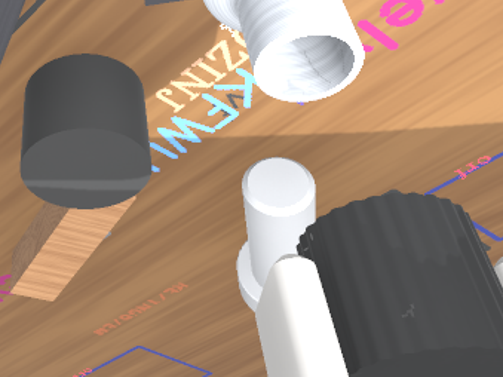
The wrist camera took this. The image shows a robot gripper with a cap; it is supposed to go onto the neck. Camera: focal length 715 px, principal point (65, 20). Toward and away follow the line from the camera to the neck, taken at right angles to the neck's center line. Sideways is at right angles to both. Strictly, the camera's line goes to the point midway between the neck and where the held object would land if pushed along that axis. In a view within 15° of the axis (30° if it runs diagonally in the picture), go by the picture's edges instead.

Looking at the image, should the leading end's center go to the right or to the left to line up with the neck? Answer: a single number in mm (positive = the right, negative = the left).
-1.2
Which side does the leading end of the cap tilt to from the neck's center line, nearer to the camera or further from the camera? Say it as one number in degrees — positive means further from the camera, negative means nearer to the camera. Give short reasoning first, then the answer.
Leading end at (381, 239)
10 mm back along its center line: (407, 312)
If it were straight, that would be at (408, 311)
The difference has a component of 0.9 px further from the camera
At about 3.73 px/mm, that's 0.9 / 3.73 = 0.2 mm
Its tail end leans asin(0.2 / 10) = 1° that way, so its leading end points nearer to the camera
=> -1
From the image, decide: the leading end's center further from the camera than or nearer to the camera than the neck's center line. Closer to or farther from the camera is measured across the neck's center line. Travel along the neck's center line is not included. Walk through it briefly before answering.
Leading end at (381, 239), neck at (309, 67)
Gap along the axis ≈ 21.5 mm
Pushed straight on, it lands at (336, 117)
Its miss has a component of 56.4 px further from the camera
Scale that way ≈ 4.33 px/mm
Offset = 56.4 / 4.33 = 13.0 mm
=> Further
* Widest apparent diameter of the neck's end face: 112 px
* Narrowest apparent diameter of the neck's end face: 73 px
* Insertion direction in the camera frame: [0.00, -0.66, 0.75]
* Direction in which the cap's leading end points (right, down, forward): [0.01, -0.68, 0.73]
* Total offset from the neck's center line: 13.1 mm
